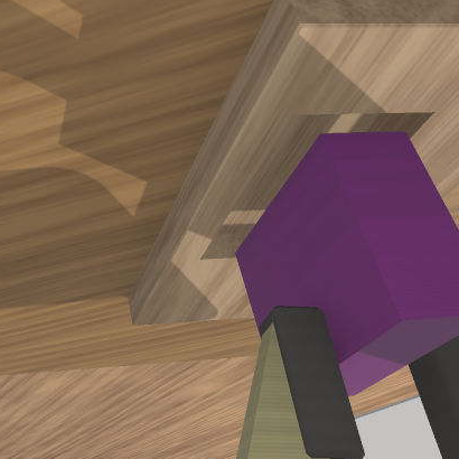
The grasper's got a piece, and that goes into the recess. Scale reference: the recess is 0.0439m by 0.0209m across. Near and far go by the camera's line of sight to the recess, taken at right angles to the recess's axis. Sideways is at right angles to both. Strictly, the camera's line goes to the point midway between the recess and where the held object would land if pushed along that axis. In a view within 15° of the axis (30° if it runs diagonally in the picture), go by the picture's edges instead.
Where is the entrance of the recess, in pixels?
(298, 197)
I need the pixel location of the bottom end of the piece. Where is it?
(308, 197)
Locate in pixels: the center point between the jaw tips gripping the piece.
(360, 320)
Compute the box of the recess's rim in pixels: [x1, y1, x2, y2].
[199, 112, 434, 259]
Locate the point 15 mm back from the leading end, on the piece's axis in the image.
(342, 283)
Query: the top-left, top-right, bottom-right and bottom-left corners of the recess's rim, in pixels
(292, 114), (434, 112), (303, 254), (199, 259)
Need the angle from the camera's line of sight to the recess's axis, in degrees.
64
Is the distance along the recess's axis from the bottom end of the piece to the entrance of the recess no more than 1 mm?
yes
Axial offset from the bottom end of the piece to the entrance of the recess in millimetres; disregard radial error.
0 mm
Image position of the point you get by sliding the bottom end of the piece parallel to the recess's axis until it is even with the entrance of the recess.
(307, 195)
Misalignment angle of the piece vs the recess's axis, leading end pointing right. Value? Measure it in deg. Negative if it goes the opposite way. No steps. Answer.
-1
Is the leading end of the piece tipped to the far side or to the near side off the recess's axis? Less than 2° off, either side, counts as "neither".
neither
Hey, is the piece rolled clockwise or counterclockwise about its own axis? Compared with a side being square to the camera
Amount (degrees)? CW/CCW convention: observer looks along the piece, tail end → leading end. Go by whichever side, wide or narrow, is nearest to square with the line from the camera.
33° clockwise
